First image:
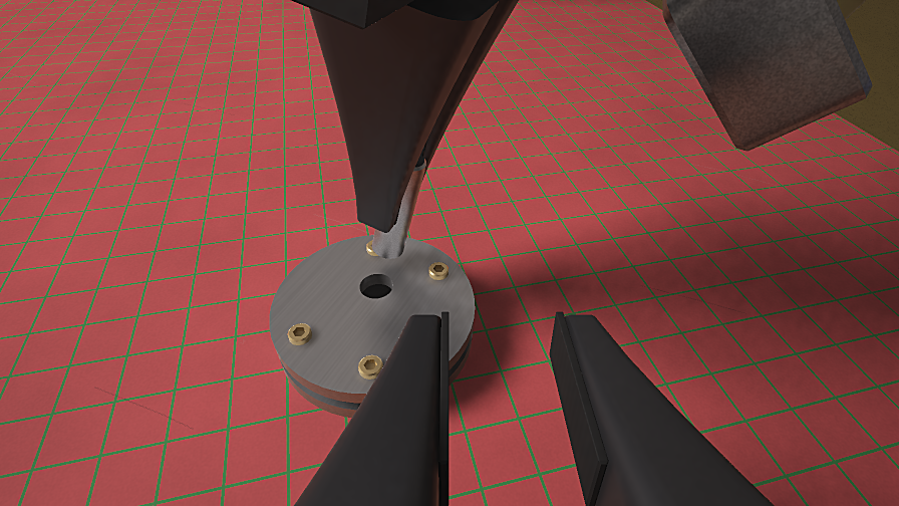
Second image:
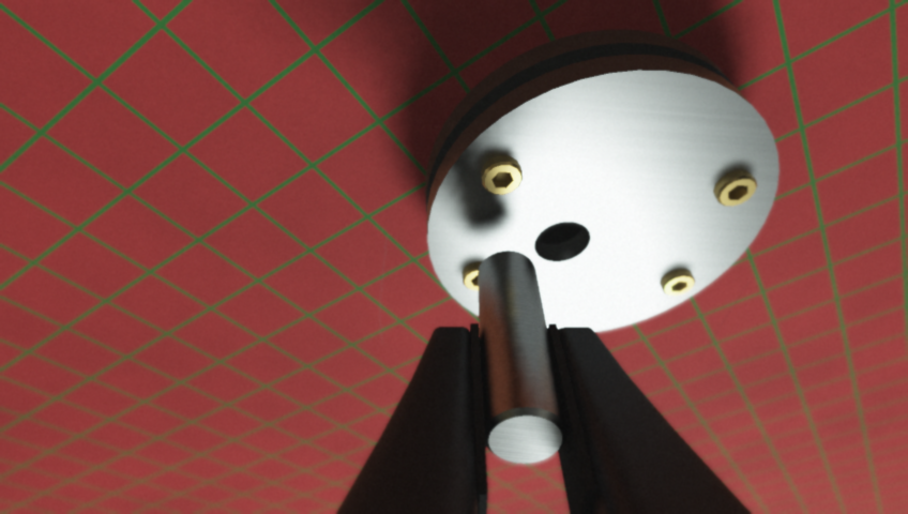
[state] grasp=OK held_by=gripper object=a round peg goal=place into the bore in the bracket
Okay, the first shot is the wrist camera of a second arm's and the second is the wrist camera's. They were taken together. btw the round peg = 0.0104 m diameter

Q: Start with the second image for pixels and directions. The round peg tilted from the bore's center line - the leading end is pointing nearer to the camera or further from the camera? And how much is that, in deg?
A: 13 deg further

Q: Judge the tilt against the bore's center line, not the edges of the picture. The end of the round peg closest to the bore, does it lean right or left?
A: It leans right.

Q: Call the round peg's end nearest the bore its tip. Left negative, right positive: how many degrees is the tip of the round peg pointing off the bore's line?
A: 2°

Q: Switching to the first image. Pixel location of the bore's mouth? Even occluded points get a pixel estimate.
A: (376, 285)

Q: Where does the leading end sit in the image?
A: (387, 248)

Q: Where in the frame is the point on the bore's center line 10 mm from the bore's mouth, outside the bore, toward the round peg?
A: (373, 264)

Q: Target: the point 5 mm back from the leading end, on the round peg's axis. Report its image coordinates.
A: (390, 237)

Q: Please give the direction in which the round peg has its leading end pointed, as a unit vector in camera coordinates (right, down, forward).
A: [-0.25, 0.70, 0.67]

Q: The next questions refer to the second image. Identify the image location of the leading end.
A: (506, 272)

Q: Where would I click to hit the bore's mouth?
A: (562, 242)

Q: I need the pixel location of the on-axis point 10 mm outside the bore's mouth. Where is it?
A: (574, 282)

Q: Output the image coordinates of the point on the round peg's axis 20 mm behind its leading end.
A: (515, 350)

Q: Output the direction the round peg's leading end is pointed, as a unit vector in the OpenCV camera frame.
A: [0.02, -0.55, 0.83]

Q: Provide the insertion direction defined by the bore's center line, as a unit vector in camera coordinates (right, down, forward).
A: [-0.07, -0.71, 0.70]

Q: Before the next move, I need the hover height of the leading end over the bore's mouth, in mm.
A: 6.1

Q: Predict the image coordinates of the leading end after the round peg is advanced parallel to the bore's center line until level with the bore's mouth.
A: (502, 248)

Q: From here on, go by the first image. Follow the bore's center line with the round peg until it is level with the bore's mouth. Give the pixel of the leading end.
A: (388, 262)

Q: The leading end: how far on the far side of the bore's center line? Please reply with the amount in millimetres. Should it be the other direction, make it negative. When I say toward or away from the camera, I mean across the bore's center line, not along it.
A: +10.2

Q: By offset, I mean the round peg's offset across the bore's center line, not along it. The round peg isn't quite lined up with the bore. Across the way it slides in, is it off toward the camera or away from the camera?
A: away

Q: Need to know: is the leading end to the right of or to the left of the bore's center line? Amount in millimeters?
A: 4.8 mm right

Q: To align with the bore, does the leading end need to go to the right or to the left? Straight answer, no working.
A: left
